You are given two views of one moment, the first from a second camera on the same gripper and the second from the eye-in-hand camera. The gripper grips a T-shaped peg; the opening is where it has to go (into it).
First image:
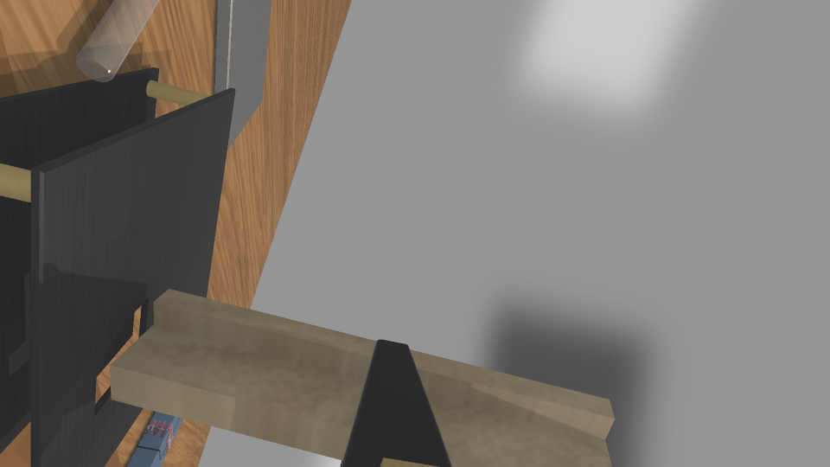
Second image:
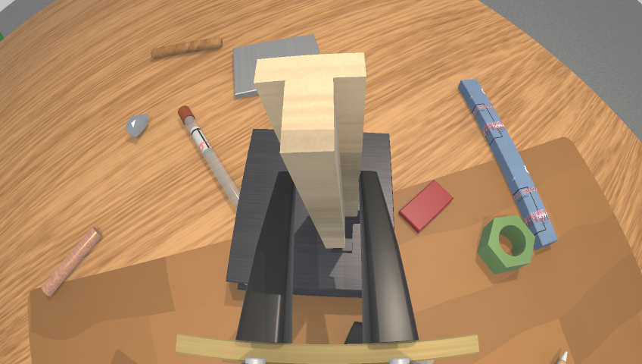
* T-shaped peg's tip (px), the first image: (141, 352)
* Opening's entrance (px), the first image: (122, 364)
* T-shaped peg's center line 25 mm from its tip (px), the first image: (240, 377)
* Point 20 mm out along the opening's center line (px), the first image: (205, 380)
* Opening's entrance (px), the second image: (342, 230)
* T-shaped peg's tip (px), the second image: (335, 226)
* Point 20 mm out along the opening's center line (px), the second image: (343, 216)
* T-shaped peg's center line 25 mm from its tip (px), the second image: (332, 213)
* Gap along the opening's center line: 3.8 mm
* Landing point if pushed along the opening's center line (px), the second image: (335, 228)
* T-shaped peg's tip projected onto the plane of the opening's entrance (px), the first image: (125, 348)

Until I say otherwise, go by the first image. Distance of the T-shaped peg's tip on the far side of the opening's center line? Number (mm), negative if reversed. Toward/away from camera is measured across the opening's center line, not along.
-1.6

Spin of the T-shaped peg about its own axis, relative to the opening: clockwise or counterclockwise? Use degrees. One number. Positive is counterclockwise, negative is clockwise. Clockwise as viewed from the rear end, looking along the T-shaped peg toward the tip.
2.7

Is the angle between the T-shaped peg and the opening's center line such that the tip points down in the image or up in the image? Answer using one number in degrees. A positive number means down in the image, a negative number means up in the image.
-2.8

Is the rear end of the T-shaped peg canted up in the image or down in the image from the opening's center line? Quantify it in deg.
2.8° down

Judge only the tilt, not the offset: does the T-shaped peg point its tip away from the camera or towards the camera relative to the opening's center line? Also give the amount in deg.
8.8° away

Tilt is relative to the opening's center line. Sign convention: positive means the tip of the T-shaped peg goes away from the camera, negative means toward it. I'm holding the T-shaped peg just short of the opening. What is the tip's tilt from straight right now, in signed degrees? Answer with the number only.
8.8

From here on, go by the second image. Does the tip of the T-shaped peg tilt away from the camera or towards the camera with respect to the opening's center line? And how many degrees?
8.7° away
